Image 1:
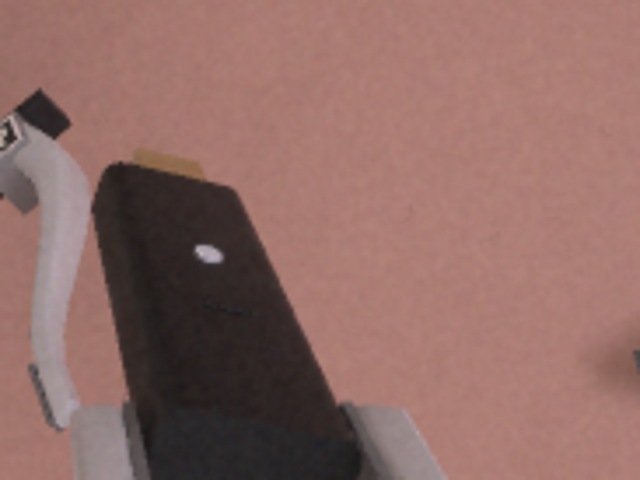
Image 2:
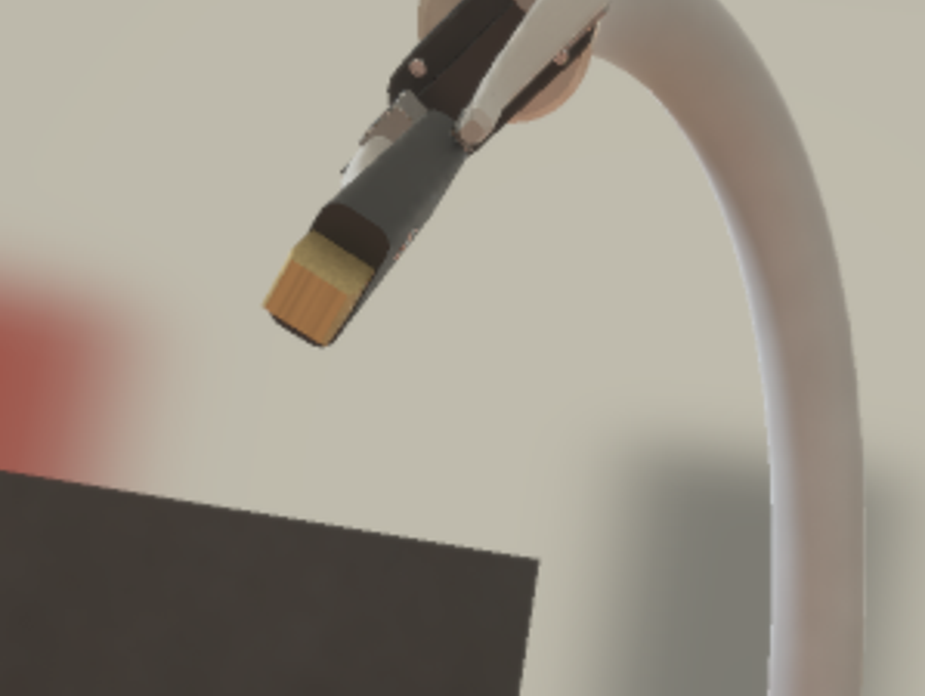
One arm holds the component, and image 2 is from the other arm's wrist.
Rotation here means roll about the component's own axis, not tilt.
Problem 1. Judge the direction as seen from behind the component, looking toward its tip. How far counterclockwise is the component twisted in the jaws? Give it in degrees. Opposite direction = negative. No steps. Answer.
-14

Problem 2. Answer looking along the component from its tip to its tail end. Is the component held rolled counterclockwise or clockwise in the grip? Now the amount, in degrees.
14° counterclockwise
